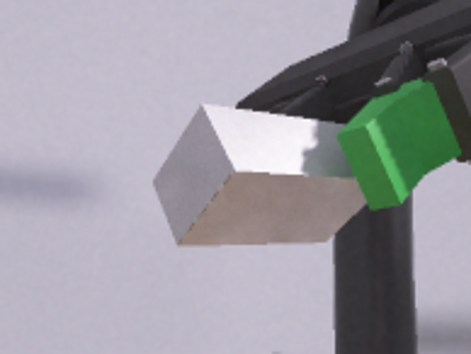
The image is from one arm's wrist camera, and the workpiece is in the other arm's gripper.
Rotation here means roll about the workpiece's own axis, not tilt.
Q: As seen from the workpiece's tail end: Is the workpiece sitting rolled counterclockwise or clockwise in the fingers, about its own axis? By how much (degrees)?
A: Clockwise, 28°
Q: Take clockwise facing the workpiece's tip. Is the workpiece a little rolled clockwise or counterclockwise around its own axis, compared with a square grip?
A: Counterclockwise
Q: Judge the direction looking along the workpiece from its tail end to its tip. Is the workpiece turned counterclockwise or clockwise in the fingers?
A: Clockwise
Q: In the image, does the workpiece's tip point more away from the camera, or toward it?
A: Toward
